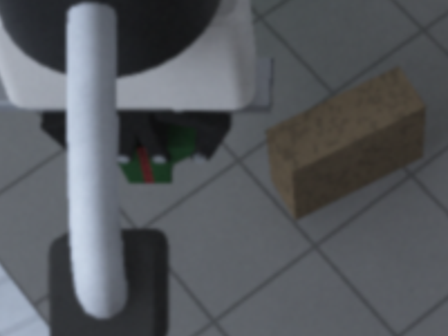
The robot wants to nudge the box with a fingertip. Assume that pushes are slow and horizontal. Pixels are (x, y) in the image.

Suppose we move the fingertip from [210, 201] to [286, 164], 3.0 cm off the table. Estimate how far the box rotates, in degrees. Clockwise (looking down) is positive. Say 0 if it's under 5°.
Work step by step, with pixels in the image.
In the image, it goes mostly right.
The center of mass is at [346, 143]. Projected to the push's height, it's at [346, 134].
The push's line passes through the center of mass.
Pushing right, through the center of mass, slides it with almost no turn.
Answer: 0
